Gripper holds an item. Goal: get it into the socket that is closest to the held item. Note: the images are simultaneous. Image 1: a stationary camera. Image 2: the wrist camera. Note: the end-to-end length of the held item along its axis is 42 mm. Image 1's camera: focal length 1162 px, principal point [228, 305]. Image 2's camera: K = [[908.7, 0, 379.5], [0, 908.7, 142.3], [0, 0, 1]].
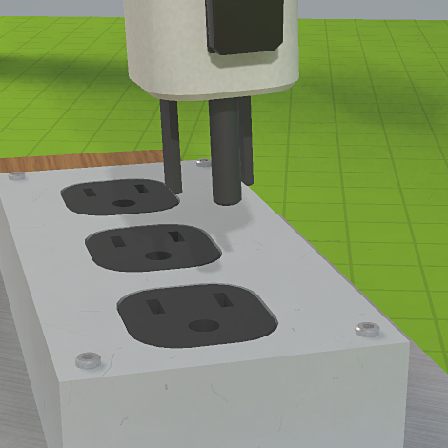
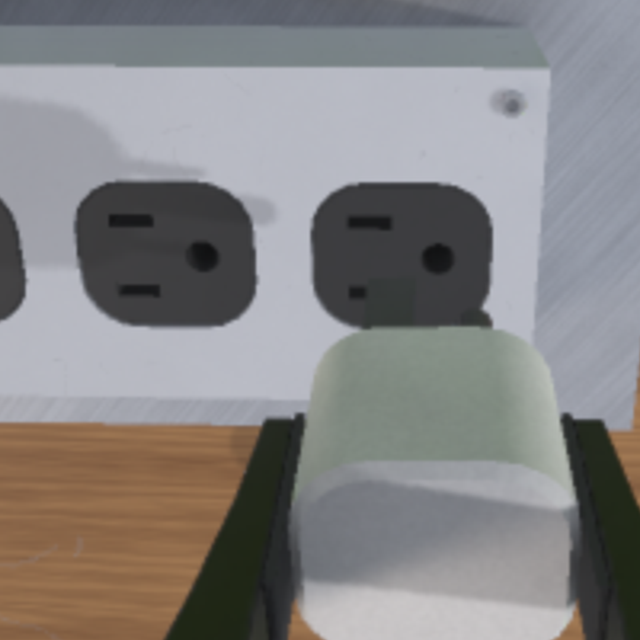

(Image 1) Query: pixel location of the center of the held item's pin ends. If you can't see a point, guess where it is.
[217, 193]
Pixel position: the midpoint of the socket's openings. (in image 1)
[195, 313]
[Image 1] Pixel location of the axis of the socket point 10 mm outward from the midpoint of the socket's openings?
[195, 260]
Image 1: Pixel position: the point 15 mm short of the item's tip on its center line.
[213, 105]
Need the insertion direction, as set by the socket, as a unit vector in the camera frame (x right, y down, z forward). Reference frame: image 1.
[0.00, 0.93, 0.37]
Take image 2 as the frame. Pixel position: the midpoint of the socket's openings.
[401, 258]
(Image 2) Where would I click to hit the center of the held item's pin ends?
[430, 321]
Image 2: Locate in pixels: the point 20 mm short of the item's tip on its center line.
[432, 420]
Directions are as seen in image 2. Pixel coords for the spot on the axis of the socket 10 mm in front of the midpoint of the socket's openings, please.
[401, 290]
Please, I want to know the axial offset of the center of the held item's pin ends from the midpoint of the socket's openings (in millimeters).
23.2
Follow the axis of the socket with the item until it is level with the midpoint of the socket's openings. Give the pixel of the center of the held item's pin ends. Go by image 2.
[427, 242]
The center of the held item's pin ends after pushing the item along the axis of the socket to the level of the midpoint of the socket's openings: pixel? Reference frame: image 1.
[217, 320]
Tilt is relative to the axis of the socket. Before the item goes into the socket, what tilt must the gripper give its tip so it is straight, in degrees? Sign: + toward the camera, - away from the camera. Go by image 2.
-2°
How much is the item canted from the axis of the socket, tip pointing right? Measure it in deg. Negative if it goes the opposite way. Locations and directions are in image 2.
1
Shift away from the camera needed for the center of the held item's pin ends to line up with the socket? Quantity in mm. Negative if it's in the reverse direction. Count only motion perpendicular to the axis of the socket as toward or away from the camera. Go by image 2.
2.9
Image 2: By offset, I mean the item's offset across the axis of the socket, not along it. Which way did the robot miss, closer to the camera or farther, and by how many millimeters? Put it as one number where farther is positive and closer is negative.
-2.9 mm
